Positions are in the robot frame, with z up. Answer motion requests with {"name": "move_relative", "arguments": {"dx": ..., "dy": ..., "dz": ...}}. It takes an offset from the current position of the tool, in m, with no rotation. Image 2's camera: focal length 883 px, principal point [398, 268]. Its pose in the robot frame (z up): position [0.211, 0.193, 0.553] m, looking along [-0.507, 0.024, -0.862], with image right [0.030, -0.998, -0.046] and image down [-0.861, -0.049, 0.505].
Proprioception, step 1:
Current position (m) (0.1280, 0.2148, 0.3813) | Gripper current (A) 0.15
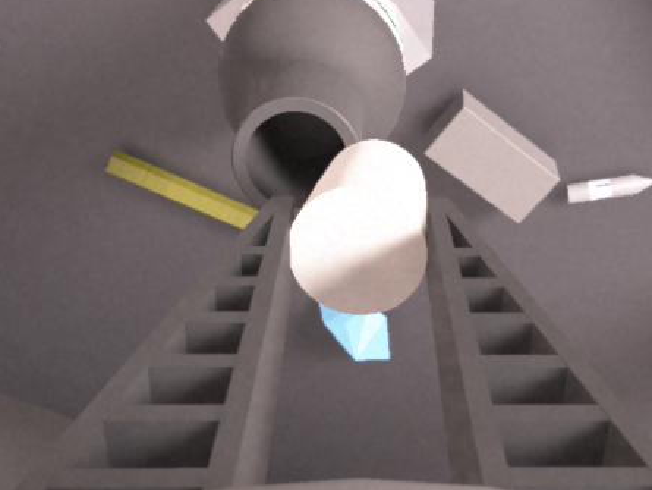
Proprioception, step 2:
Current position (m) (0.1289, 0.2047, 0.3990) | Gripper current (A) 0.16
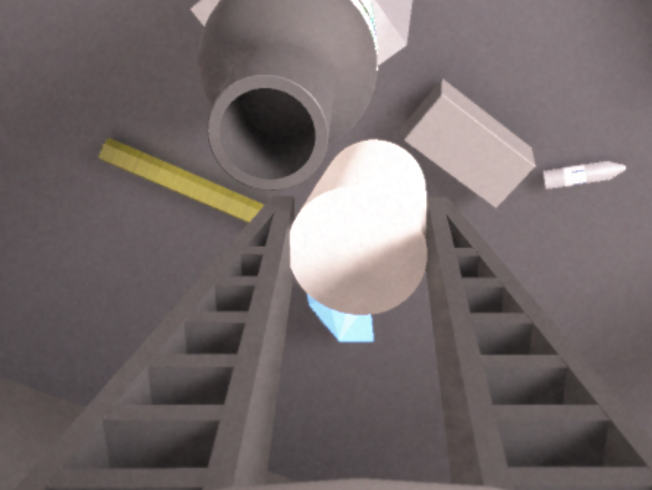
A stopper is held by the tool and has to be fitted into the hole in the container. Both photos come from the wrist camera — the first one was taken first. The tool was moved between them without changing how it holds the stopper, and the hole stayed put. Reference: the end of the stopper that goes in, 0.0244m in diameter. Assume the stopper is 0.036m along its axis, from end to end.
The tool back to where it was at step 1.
{"name": "move_relative", "arguments": {"dx": -0.0009, "dy": 0.0101, "dz": -0.0177}}
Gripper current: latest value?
0.16 A
